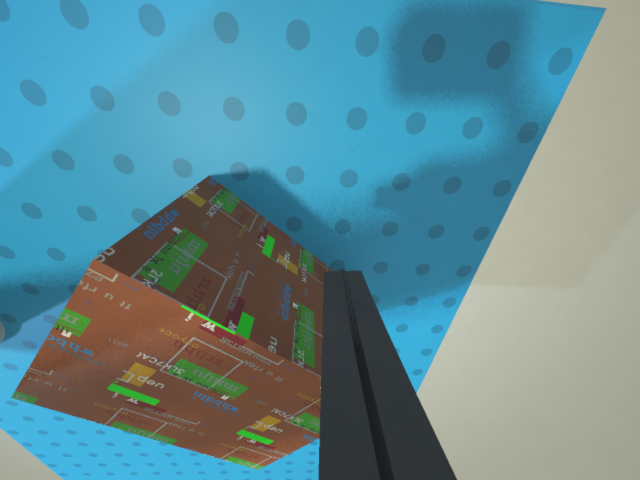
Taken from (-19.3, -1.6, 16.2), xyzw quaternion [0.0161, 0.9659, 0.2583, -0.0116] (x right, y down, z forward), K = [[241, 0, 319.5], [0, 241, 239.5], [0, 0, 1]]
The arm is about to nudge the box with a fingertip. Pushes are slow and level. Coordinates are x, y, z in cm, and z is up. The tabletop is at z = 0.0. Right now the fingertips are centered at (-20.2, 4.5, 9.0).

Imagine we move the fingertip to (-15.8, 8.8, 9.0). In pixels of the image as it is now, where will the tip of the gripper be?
(246, 358)

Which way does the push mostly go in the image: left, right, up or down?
left

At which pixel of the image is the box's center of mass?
(233, 323)

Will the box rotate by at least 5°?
No.

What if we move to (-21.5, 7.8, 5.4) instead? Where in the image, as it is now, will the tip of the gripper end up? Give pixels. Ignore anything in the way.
(355, 285)

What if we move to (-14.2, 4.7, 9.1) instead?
(185, 295)

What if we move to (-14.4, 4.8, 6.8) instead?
(211, 262)

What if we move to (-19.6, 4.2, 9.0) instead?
(325, 277)
